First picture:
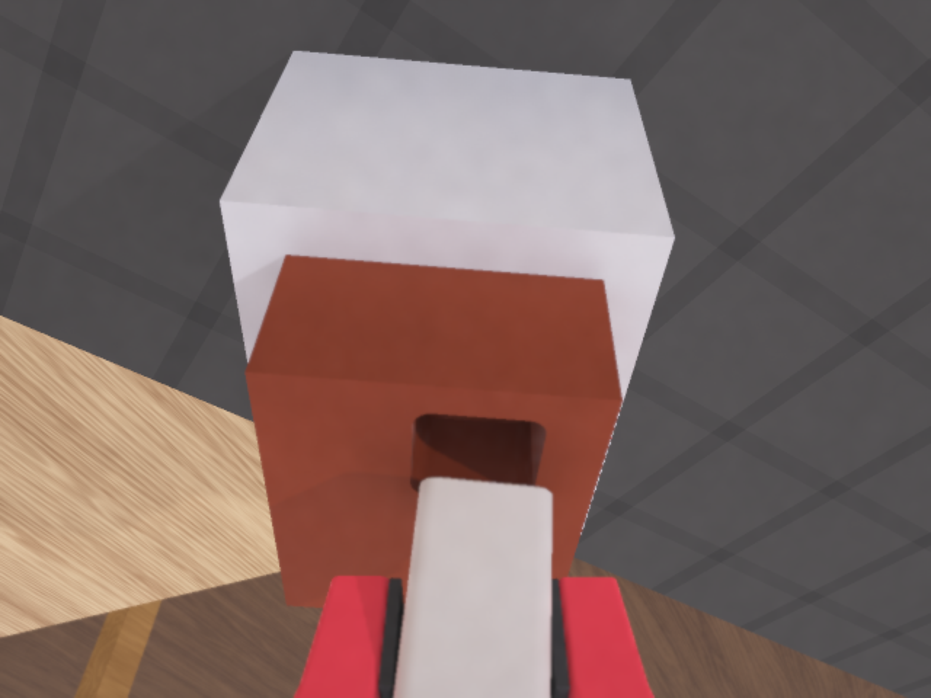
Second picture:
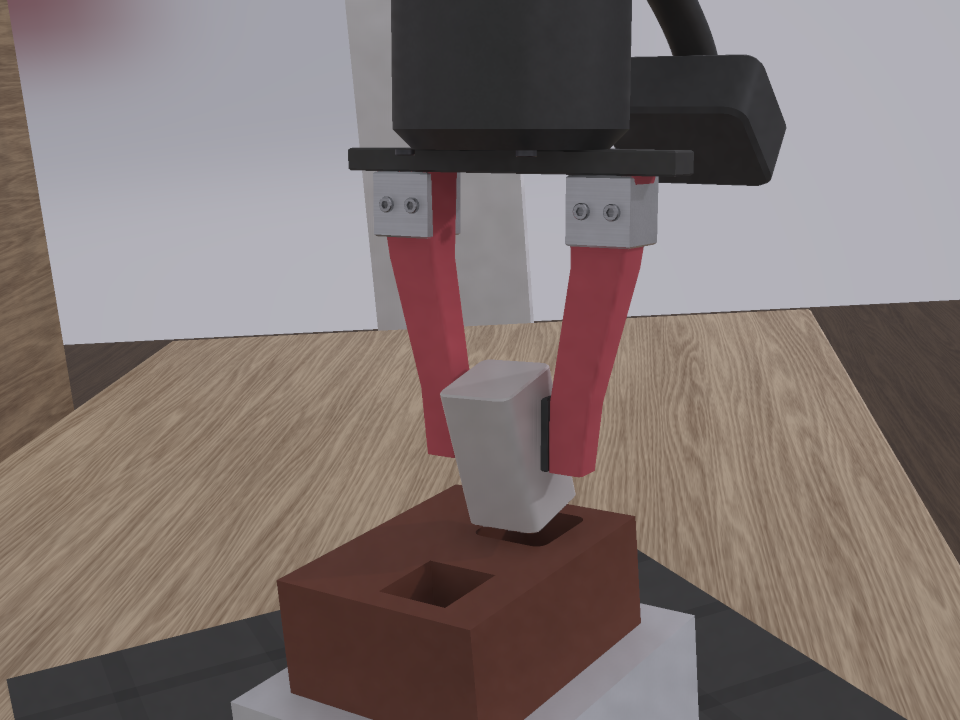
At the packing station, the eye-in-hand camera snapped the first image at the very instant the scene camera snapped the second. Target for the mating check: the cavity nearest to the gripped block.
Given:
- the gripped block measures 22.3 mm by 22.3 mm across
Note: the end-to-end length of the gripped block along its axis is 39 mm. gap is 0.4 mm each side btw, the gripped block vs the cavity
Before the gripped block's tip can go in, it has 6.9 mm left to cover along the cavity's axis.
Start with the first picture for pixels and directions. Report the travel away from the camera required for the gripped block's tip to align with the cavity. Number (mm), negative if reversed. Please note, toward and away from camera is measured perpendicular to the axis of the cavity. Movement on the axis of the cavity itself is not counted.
-5

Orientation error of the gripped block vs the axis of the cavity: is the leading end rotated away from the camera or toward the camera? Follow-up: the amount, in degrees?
Toward, 10°

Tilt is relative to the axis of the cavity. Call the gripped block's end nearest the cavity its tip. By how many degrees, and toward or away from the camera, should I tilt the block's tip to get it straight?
10 degrees, away from the camera.

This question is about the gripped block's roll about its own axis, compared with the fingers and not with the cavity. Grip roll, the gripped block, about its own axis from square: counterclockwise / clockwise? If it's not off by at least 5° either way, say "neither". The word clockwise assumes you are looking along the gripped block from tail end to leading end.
neither

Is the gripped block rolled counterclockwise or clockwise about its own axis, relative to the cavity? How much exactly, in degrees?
0°

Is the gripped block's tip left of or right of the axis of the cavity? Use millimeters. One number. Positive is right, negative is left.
2

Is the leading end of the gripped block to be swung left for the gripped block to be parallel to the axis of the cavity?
Yes

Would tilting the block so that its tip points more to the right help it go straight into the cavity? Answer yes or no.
no

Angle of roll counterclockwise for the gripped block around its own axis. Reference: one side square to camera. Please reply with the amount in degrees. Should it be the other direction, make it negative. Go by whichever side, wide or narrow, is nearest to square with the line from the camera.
-2
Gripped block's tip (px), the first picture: (482, 508)
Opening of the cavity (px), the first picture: (475, 459)
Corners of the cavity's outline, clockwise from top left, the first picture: (412, 412), (549, 422), (531, 502), (409, 493)
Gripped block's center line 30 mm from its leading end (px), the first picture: (470, 689)
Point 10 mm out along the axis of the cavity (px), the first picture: (474, 506)
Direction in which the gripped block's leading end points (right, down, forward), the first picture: [0.08, -0.80, 0.59]
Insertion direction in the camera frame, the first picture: [0.04, -0.69, 0.73]
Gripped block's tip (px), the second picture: (523, 508)
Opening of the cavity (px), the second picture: (529, 525)
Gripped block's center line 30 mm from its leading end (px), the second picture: (501, 408)
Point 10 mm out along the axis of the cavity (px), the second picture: (527, 491)
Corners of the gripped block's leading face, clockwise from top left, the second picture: (469, 524), (512, 485), (577, 493), (535, 534)
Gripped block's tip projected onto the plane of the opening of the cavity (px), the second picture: (525, 533)
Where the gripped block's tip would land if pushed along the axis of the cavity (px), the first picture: (483, 477)

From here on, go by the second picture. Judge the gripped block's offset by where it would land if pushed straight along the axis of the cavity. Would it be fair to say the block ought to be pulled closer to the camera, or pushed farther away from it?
pushed

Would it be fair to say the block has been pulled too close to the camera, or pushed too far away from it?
pulled
